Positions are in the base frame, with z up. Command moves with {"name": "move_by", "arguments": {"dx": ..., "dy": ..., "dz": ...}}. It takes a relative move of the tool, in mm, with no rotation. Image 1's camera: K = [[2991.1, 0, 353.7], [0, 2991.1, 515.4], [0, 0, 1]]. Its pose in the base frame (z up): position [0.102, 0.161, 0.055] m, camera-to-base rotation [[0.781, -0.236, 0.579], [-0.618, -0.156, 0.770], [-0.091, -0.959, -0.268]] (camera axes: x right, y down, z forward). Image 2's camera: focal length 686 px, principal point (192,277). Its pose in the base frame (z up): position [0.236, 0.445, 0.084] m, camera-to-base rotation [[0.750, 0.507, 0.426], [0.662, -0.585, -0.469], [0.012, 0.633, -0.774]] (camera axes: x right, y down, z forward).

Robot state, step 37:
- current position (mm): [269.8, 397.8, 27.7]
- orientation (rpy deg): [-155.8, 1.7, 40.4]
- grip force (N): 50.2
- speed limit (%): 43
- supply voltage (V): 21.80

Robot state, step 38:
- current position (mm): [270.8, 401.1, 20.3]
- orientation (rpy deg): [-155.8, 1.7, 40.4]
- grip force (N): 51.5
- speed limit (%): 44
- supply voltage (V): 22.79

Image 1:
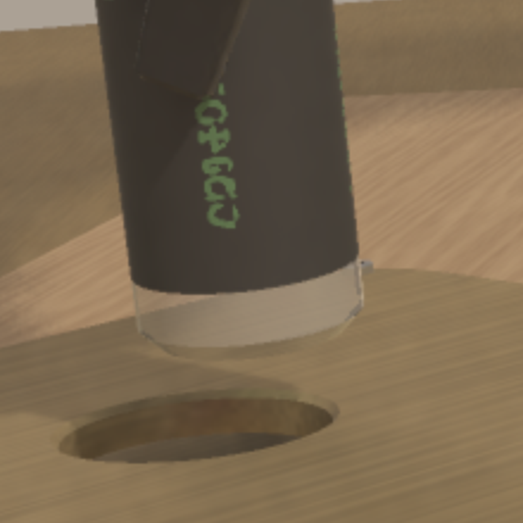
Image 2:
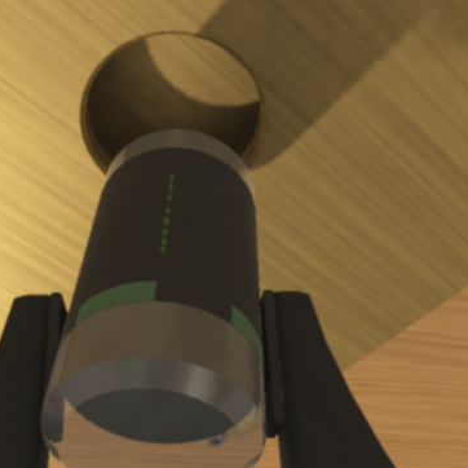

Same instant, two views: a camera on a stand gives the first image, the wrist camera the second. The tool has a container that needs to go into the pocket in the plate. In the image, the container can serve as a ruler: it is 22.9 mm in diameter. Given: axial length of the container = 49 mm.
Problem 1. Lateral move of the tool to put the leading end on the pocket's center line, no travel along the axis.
{"name": "move_by", "arguments": {"dx": -5.2, "dy": 4.5, "dz": 0.0}}
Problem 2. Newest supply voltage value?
22.79 V
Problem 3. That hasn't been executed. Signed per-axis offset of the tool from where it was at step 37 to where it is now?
[1.0, 3.3, -7.4]
